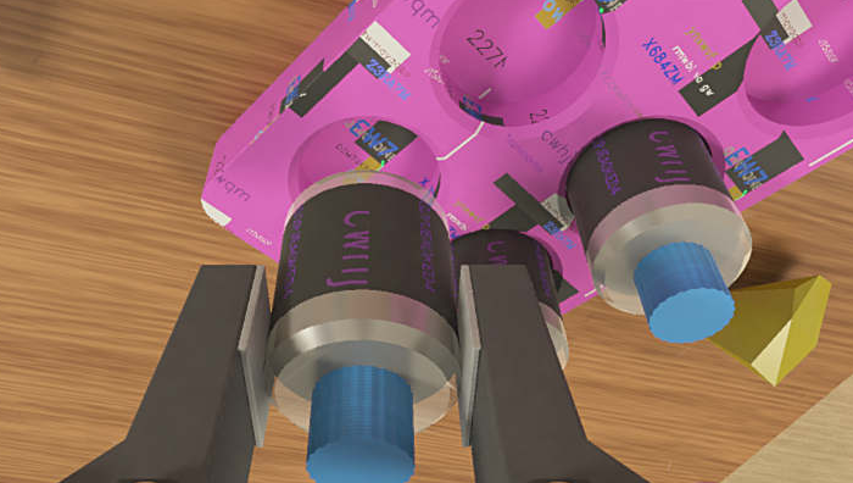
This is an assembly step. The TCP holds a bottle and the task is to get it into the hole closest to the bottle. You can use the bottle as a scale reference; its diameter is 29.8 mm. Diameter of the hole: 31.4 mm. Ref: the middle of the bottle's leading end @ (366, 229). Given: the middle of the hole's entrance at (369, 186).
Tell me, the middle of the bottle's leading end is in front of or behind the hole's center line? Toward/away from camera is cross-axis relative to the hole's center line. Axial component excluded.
In front
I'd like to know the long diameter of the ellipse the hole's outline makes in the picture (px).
144
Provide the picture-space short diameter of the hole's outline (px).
116
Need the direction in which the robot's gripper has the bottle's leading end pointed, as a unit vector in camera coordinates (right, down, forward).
[0.00, -0.72, 0.69]
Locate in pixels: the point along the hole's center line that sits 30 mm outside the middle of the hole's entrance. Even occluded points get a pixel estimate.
(366, 284)
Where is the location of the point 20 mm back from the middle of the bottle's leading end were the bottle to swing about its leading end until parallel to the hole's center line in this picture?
(364, 310)
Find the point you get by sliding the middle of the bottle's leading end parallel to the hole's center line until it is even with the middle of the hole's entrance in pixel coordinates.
(369, 149)
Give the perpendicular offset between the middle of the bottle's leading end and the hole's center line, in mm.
9.7
